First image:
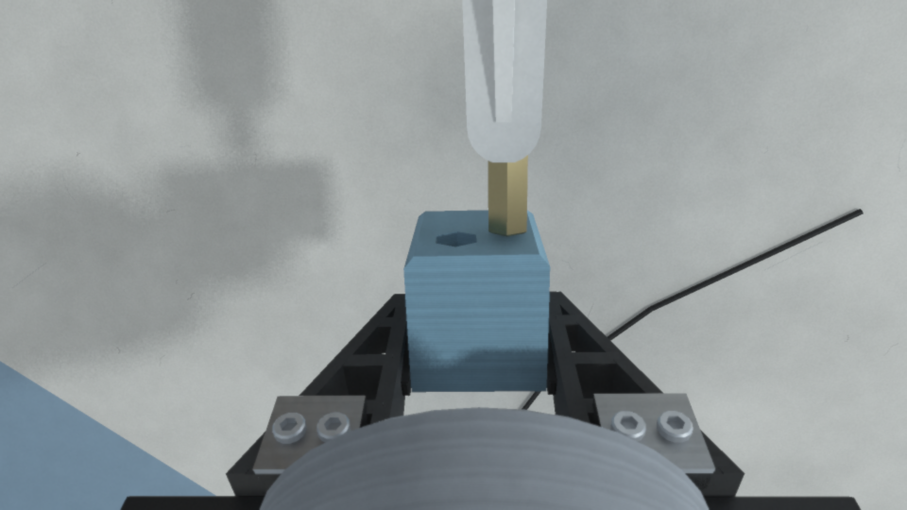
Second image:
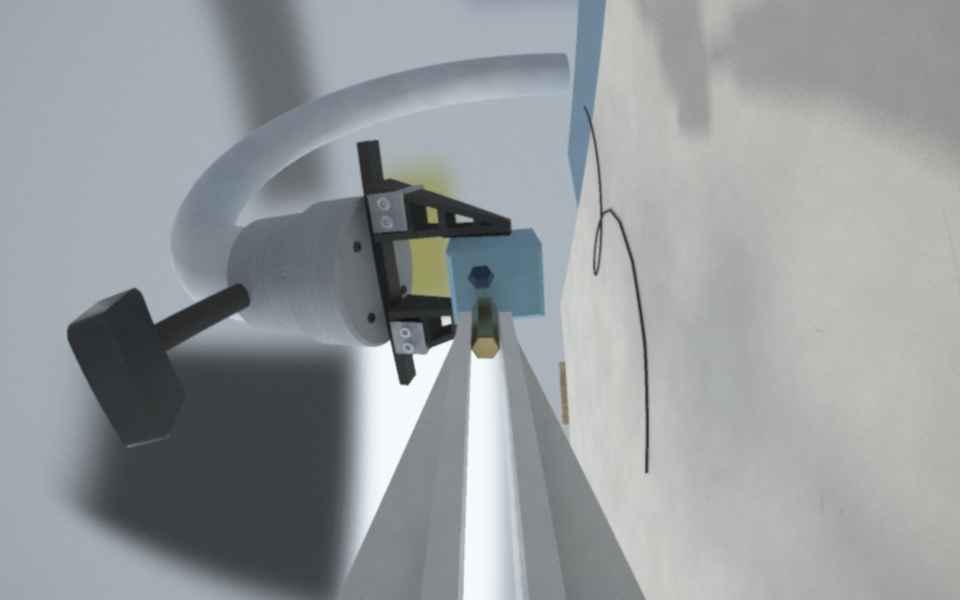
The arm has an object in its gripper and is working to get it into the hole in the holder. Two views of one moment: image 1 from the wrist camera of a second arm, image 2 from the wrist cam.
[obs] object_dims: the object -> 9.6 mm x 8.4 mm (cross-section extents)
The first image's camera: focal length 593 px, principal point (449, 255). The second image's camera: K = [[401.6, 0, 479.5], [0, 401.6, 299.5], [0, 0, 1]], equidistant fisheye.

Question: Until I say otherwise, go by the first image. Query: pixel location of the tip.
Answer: (507, 230)
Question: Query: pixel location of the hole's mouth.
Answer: (456, 238)
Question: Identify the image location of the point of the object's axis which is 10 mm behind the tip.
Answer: (508, 186)
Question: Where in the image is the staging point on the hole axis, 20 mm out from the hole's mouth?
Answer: (453, 150)
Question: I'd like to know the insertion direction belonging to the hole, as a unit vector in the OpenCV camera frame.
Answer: [0.03, 0.93, 0.36]
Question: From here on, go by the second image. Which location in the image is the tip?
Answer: (484, 307)
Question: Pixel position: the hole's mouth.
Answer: (481, 277)
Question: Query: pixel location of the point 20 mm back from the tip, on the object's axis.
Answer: (485, 329)
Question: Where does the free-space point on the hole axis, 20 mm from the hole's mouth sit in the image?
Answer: (481, 296)
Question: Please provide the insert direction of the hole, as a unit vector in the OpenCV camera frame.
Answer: [0.00, -0.37, 0.93]
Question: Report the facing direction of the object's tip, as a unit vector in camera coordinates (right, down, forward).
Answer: [0.00, -0.37, 0.93]
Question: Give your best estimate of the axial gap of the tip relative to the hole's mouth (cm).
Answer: 0.17
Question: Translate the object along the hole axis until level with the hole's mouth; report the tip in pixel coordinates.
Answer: (484, 305)
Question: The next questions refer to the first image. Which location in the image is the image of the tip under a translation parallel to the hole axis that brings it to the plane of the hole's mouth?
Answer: (507, 237)
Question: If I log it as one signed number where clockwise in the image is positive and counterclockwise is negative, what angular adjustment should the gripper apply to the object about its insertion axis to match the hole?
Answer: -5°
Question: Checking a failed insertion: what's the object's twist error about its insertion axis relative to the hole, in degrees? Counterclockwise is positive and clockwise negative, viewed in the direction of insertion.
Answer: -5°
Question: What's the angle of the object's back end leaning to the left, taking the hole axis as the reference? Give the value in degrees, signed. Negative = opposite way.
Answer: 0
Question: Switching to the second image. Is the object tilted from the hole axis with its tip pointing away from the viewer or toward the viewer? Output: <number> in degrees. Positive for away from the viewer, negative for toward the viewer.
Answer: 0
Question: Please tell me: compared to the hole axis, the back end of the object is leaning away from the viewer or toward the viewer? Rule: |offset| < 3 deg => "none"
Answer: none
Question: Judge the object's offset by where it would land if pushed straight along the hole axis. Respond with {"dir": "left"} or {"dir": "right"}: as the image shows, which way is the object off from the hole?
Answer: {"dir": "right"}
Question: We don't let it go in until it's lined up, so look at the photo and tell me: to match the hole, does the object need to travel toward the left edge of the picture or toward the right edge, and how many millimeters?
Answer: Toward the left edge, 1.1 mm
